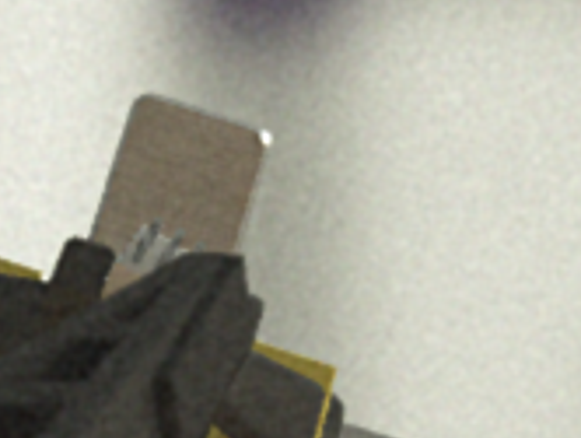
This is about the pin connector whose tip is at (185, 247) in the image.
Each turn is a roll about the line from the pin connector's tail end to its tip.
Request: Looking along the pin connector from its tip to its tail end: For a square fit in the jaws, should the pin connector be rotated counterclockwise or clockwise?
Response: Counterclockwise
